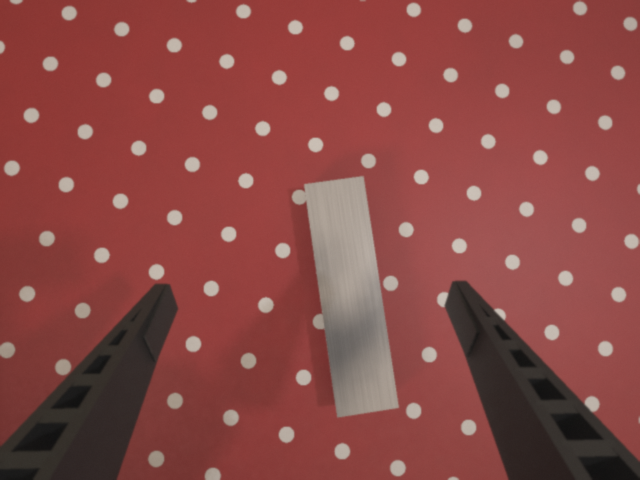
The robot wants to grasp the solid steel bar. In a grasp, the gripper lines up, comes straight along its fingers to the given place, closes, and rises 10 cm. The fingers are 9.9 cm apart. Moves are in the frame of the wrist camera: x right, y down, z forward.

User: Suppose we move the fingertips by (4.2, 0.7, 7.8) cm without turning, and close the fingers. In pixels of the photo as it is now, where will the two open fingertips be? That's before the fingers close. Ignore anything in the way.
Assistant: (302, 287) and (469, 285)

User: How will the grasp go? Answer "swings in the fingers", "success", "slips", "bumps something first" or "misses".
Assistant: success

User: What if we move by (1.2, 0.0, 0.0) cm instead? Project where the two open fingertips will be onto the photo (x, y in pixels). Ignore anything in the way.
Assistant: (207, 296) and (480, 293)

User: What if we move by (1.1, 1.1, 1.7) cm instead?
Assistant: (218, 315) and (458, 313)

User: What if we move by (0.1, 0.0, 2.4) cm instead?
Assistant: (201, 287) and (430, 284)

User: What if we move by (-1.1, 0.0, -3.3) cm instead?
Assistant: (77, 317) and (451, 312)
